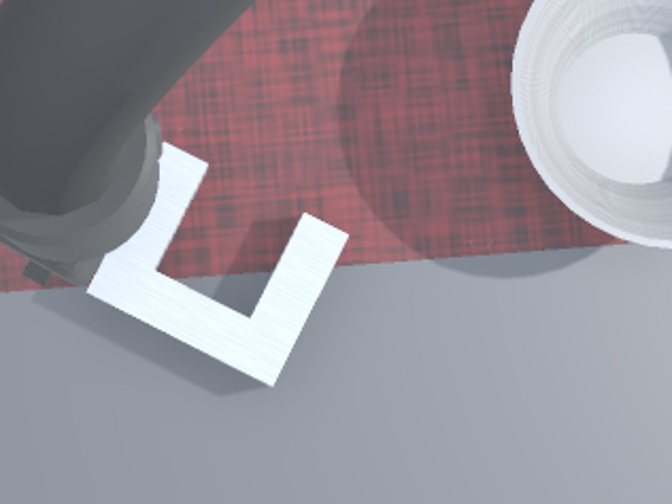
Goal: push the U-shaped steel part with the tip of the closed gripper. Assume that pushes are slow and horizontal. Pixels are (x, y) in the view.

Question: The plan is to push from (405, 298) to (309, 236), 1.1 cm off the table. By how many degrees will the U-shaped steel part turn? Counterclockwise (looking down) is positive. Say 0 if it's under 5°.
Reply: 13
